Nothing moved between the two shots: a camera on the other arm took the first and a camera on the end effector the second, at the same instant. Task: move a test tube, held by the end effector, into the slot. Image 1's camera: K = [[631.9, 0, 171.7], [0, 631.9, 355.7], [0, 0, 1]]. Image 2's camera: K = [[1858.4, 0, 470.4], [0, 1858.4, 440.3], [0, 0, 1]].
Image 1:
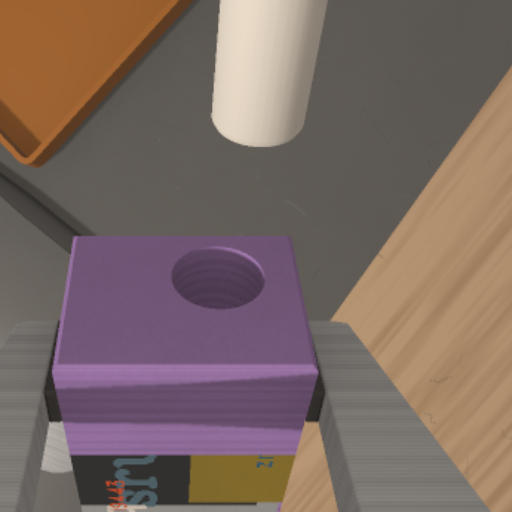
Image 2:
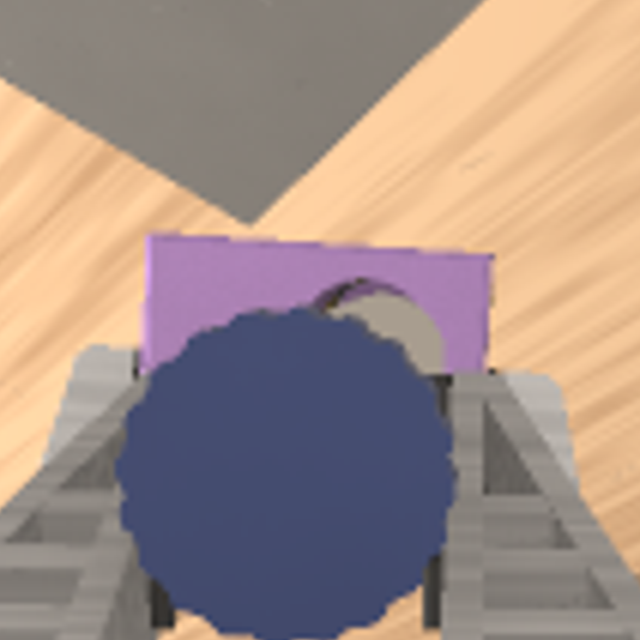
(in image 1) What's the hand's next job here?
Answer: Move the test tube 0.36 cm to the left. Then guide it straight in.
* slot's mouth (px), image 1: [218, 276]
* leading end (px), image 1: [256, 125]
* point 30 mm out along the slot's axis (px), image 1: [231, 103]
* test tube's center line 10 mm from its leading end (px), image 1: [266, 49]
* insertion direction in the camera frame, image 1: [0.00, 0.66, 0.75]
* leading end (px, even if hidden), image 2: [382, 356]
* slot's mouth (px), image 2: [364, 348]
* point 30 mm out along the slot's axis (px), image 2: [341, 362]
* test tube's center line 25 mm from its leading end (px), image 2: [369, 373]
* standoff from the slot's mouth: 2.66 cm
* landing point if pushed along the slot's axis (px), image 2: [397, 344]
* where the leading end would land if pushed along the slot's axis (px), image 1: [240, 273]

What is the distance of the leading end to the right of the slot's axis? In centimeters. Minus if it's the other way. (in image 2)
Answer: 0.38

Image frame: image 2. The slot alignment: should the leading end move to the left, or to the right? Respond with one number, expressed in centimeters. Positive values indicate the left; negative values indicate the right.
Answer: 0.38

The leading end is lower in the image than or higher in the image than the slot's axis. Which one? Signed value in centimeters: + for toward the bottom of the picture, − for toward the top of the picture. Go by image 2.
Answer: -0.04
